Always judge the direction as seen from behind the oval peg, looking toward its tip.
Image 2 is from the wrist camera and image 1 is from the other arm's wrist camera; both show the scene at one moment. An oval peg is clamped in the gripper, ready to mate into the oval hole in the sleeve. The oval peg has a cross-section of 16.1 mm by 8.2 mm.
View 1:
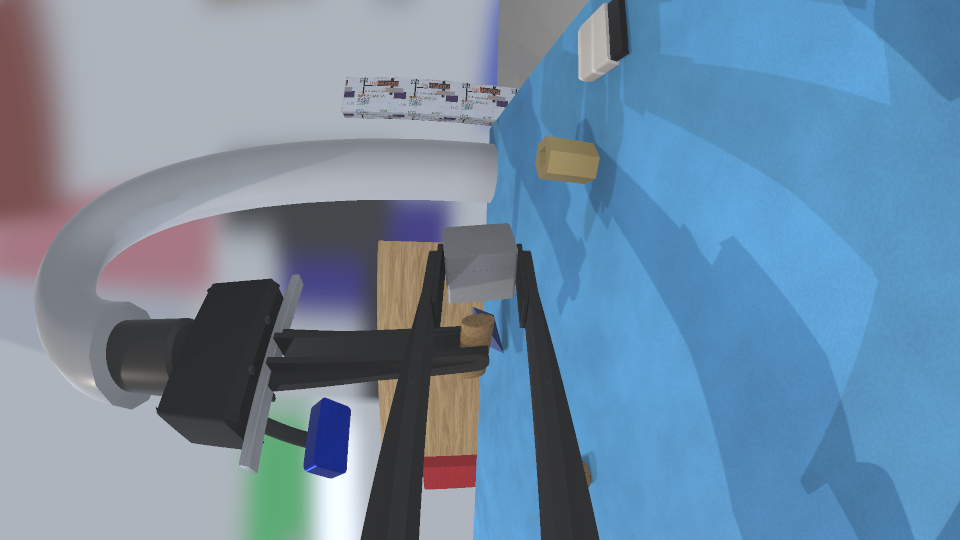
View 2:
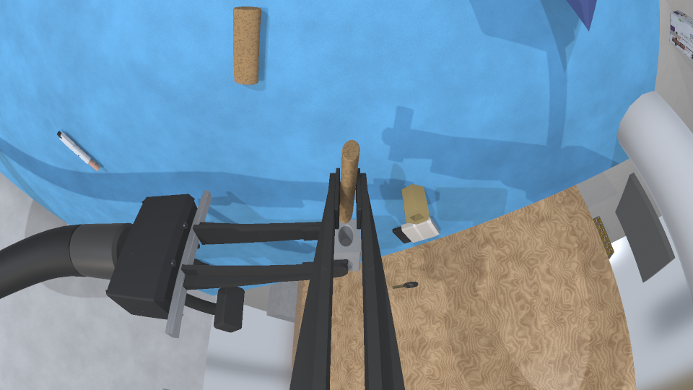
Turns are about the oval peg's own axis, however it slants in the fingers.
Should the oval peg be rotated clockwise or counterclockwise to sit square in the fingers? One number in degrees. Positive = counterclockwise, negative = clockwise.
7

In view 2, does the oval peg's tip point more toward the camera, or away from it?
Away

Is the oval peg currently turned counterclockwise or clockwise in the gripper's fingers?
Clockwise

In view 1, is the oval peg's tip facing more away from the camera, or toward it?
Toward
